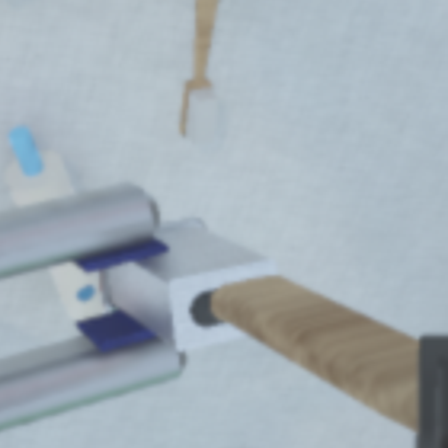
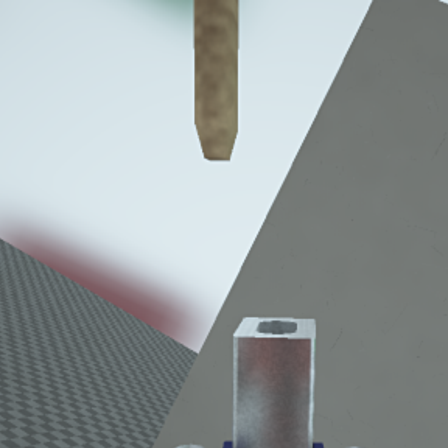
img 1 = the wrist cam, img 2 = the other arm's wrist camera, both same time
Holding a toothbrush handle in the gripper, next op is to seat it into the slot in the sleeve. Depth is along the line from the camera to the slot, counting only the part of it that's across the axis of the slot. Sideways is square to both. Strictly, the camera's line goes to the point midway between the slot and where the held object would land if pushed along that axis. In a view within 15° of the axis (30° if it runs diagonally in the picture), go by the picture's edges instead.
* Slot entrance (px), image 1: (226, 304)
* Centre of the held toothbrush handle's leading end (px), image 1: (239, 291)
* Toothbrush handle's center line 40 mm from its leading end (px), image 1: (371, 360)
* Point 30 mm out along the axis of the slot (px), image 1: (305, 349)
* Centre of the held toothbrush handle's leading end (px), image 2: (217, 159)
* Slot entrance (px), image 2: (277, 327)
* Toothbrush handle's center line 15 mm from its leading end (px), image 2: (216, 37)
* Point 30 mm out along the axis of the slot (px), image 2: (280, 115)
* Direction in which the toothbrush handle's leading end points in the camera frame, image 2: [-0.01, 0.97, 0.23]
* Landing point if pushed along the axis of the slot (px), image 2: (217, 332)
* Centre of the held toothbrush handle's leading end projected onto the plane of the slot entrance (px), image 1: (183, 261)

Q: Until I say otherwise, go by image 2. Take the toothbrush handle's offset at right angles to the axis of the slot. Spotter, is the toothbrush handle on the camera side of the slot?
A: Yes

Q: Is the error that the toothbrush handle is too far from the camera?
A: No

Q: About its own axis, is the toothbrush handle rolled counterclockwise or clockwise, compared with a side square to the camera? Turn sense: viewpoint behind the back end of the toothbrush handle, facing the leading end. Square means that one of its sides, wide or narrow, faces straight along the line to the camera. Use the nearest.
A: Clockwise

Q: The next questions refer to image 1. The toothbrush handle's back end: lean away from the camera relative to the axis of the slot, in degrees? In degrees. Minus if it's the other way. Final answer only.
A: 0

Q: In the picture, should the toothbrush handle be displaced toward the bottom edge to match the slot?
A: Yes
